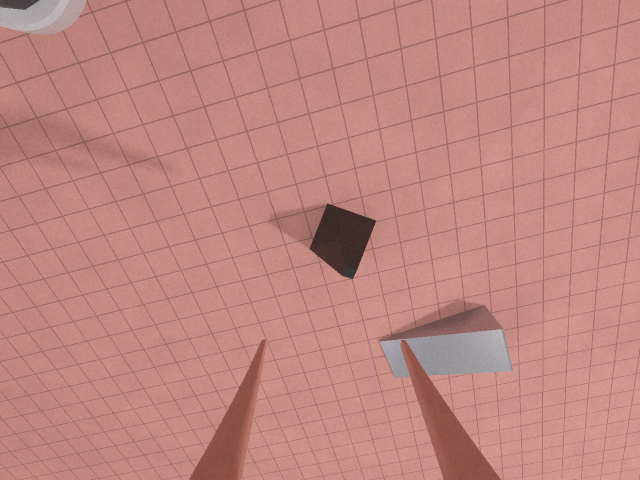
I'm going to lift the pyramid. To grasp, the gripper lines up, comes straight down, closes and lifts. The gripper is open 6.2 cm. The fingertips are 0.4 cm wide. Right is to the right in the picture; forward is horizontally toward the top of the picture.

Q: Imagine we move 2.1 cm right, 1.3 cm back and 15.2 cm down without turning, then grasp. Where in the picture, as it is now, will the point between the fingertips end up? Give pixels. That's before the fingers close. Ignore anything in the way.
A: [348, 237]

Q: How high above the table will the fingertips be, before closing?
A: 2.3 cm

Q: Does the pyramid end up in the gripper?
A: Yes

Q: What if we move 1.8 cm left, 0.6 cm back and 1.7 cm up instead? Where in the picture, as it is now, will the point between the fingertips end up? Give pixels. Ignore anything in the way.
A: [293, 380]

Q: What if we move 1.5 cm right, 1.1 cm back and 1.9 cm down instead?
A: [359, 334]

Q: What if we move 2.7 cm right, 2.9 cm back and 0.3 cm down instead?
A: [386, 382]

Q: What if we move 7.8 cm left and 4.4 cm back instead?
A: [179, 412]

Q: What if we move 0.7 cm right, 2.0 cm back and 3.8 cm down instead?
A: [341, 325]

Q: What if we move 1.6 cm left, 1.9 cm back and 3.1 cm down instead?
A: [302, 332]

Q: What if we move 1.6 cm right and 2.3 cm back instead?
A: [366, 379]

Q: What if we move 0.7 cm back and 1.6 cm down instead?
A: [331, 332]
